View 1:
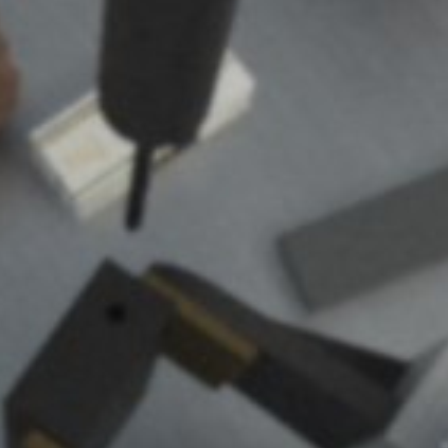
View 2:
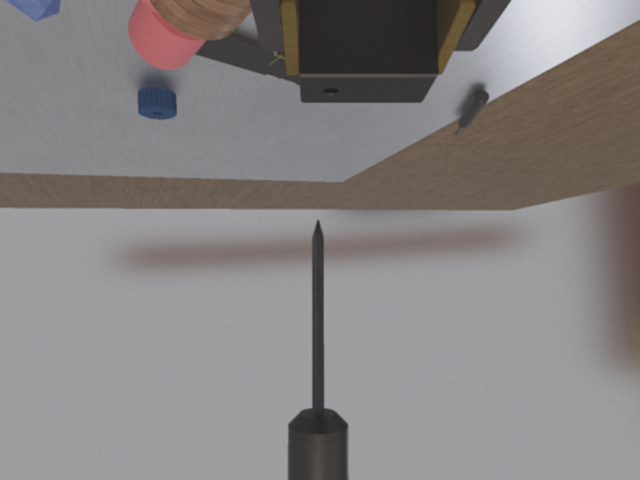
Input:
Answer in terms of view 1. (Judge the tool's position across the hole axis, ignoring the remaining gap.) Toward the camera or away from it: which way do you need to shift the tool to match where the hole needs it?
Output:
Toward
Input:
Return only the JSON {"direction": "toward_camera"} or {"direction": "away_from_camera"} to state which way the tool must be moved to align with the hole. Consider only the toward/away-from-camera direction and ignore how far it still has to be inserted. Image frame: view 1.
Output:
{"direction": "toward_camera"}
